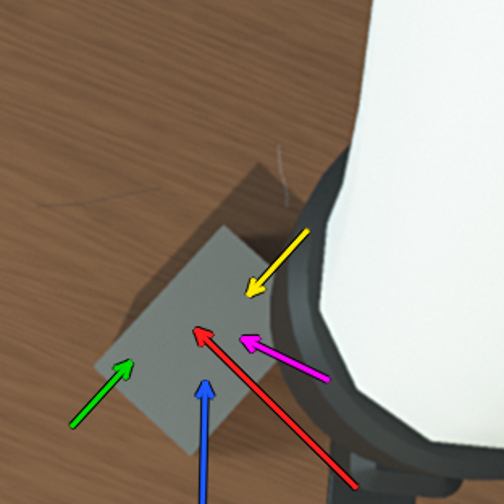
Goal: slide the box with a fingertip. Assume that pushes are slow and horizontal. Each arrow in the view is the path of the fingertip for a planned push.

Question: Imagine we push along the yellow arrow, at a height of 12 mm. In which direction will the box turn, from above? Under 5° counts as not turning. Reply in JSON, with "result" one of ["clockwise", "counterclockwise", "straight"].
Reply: {"result": "straight"}
